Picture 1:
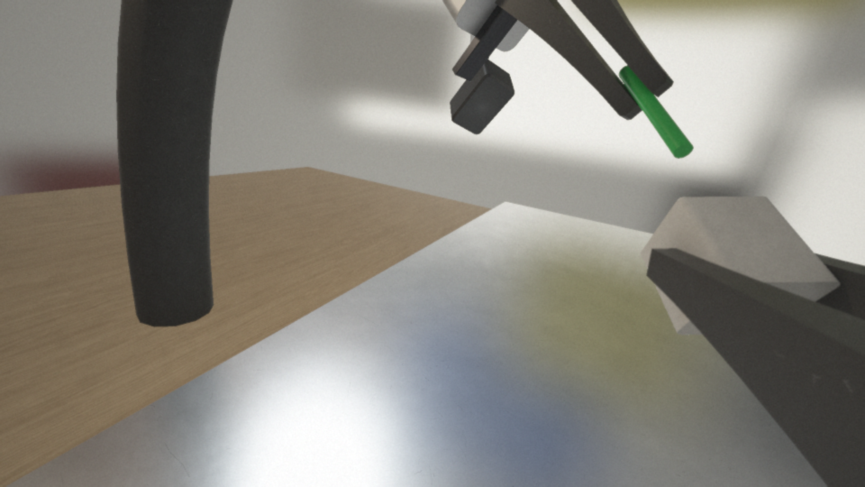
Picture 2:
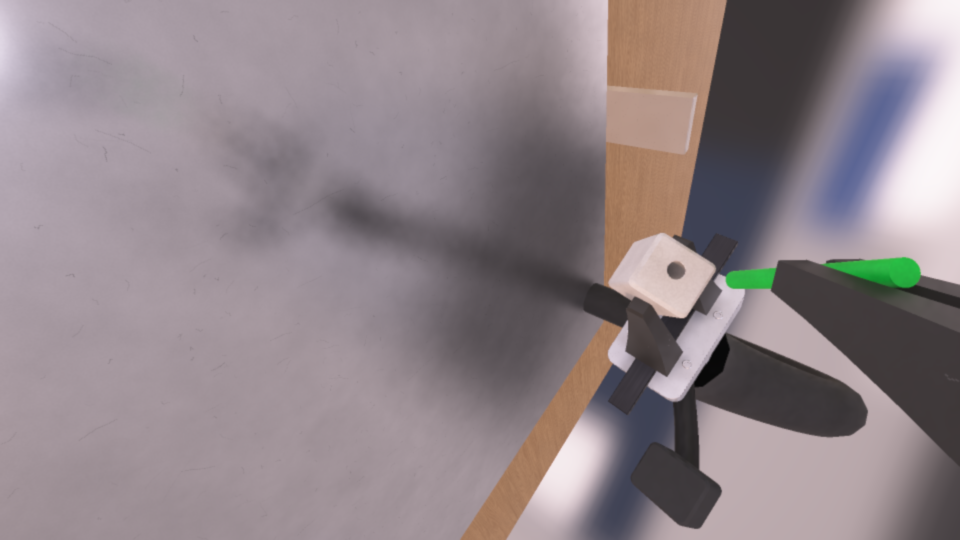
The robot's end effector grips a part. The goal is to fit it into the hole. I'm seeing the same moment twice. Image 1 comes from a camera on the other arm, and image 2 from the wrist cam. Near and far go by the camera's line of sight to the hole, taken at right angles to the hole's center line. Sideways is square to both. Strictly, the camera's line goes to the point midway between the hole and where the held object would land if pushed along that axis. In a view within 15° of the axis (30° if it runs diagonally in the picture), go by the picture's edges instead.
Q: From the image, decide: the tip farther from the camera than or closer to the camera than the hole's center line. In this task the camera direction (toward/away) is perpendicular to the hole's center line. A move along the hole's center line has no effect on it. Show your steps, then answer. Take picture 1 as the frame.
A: Picture 1: tip at [683, 151], hole at [702, 225]
Picture 2: tip at [734, 280], hole at [676, 270]
Let g be the gap along the axis, d the offset away from picture 1's camera, and s the offset to the right in picture 1
s ≈ 6.6 mm
In picture 1 it looks 23.8 mm out along the axis: 0.84 g - 0.54 d + 0.02 s = 23.8
In picture 2 it looks 5.3 mm across the axis (down is positive): -1.0 d - 0.07 s = 5.3
Solving: g = 24.5 mm, d = -5.8 mm
=> closer
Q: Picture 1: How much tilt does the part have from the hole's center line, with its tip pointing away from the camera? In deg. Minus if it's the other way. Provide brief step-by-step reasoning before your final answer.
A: Tip at [683, 151]
50 mm back along its center line: [629, 76]
If it were straight, that would be at [629, 76]
The difference has a component of 0.0 px farther from the camera
At about 1.96 px/mm, that's 0.0 / 1.96 = 0.0 mm
Its tail end leans asin(0.0 / 50) = 0° that way
=> 0
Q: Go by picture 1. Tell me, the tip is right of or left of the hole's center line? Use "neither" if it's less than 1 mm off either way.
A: right
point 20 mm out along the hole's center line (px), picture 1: [674, 181]
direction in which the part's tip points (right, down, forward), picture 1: [0.00, 0.77, -0.64]
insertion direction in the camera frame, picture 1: [0.00, 0.77, -0.64]
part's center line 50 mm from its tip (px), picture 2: [883, 273]
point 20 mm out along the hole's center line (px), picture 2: [703, 267]
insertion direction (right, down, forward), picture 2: [0.03, 0.05, 1.00]
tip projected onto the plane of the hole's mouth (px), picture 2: [696, 281]
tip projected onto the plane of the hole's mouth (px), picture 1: [721, 204]
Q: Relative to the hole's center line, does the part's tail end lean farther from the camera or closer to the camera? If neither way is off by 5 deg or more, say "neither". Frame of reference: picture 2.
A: neither
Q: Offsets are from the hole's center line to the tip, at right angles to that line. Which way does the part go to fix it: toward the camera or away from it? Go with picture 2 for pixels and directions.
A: Toward the camera, 7.1 mm.
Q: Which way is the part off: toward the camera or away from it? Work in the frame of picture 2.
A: Away from the camera, 7.1 mm.
